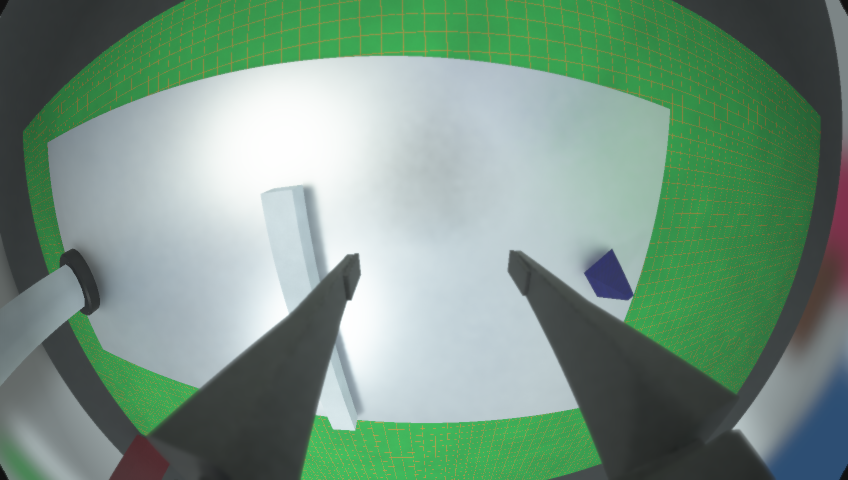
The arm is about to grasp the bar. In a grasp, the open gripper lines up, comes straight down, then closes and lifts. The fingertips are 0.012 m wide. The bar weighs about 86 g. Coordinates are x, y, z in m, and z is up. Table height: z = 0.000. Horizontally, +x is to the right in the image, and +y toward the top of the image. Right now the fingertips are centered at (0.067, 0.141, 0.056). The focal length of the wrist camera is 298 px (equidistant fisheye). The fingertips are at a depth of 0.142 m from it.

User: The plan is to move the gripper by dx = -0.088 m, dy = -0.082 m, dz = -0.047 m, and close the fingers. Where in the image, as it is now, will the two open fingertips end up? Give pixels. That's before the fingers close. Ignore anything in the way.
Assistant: (273, 331) and (359, 336)

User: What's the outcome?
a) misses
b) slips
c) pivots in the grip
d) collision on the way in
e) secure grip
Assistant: e
